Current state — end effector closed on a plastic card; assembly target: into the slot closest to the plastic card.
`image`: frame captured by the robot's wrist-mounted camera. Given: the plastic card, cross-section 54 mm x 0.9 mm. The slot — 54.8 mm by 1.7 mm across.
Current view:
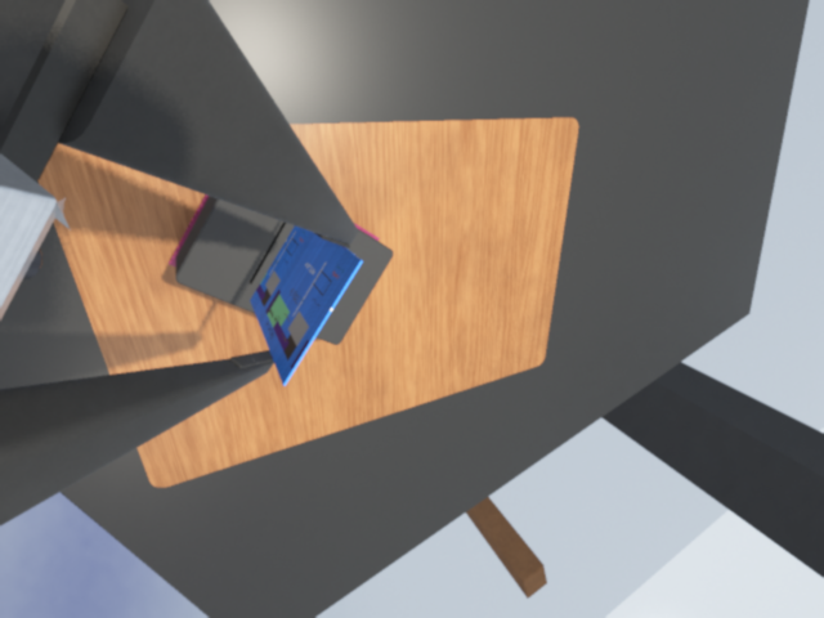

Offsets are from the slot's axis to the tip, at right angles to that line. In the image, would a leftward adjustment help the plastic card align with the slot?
No
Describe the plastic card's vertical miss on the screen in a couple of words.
Too far up
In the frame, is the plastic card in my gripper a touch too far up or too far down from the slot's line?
up
